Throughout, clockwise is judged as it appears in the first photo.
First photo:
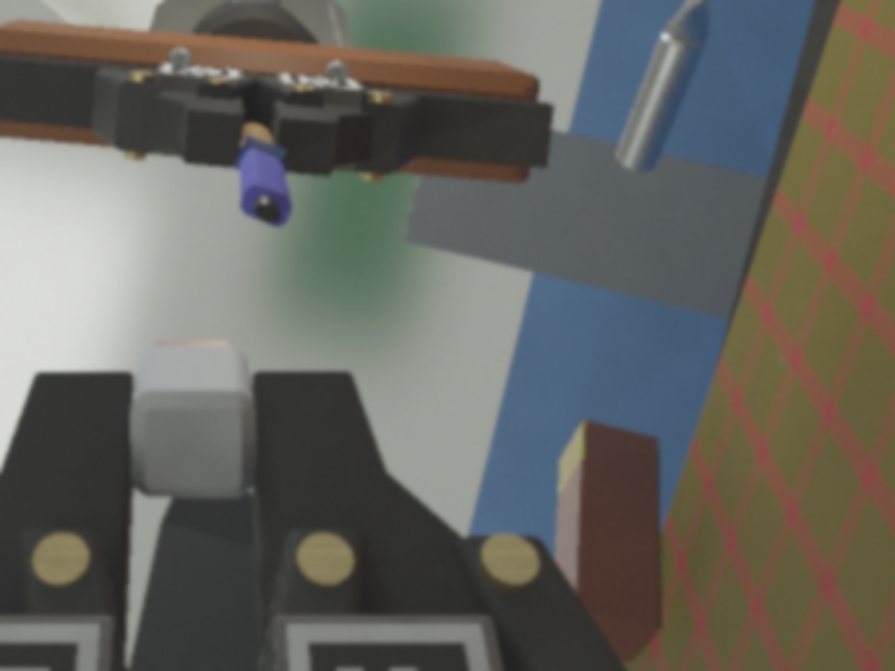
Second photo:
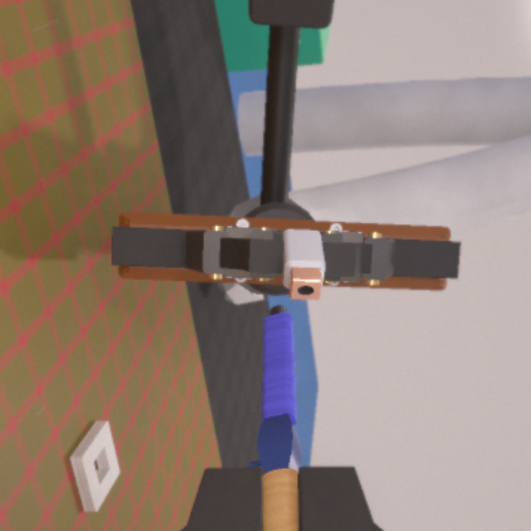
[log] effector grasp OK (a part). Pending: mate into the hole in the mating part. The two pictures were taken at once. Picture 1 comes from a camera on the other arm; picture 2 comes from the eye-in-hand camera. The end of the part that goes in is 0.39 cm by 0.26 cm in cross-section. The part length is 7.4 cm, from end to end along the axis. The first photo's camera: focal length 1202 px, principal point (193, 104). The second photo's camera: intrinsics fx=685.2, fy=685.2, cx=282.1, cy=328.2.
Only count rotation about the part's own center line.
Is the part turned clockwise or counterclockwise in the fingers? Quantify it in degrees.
clockwise, 17°

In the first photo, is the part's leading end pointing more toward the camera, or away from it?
toward

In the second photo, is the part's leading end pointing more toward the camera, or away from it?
away

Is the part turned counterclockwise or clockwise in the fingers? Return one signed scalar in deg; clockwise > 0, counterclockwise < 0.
17
